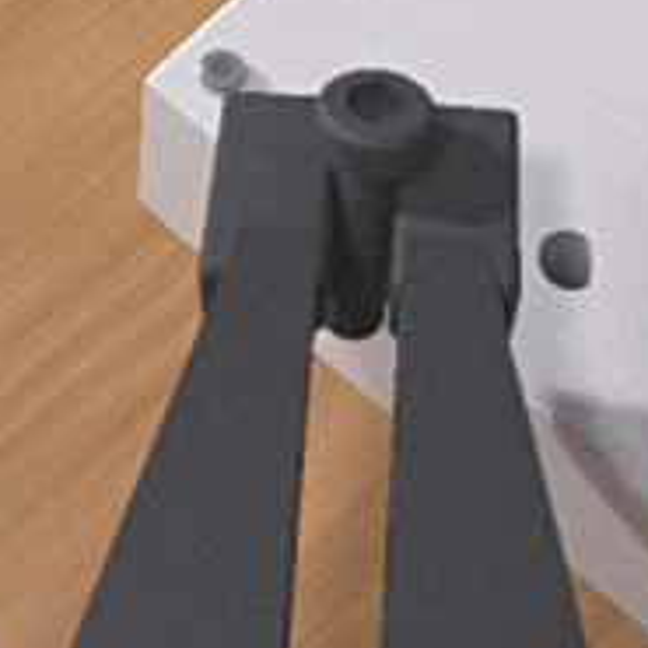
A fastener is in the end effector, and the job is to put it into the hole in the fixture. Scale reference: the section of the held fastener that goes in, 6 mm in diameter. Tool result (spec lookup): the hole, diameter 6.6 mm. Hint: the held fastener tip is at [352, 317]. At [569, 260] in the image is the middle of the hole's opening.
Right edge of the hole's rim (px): [600, 261]
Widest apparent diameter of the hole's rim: 66 px
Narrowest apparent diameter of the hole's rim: 58 px
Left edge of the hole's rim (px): [537, 258]
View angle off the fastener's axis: 40°
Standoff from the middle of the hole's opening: 7.7 mm
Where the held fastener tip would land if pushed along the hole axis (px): [339, 344]
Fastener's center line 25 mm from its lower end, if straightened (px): [404, 204]

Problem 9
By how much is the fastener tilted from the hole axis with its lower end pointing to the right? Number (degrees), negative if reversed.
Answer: 4

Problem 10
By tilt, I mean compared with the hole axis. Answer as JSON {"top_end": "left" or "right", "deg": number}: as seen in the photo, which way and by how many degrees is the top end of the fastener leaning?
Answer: {"top_end": "left", "deg": 4}

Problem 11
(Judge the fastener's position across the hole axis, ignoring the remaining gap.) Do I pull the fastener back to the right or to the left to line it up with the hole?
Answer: right

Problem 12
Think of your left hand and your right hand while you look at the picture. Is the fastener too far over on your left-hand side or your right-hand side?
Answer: It's too far over on the left-hand side.

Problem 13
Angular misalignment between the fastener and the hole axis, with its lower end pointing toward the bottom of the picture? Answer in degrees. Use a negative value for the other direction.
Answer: 21

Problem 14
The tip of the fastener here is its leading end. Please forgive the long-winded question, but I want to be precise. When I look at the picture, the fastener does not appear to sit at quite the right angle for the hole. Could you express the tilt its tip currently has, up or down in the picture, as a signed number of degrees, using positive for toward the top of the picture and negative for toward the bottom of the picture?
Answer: -21°

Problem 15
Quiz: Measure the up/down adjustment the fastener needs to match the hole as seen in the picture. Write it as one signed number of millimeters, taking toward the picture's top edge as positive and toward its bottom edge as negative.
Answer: +9.9 mm
